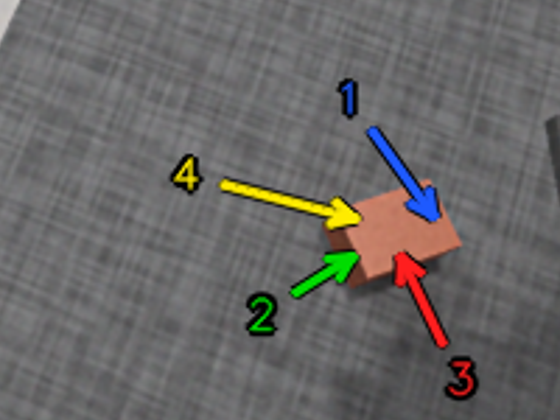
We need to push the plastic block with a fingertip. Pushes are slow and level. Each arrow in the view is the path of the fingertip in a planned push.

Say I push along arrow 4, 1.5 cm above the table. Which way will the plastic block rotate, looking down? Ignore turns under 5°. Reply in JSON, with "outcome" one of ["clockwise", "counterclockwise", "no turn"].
{"outcome": "no turn"}
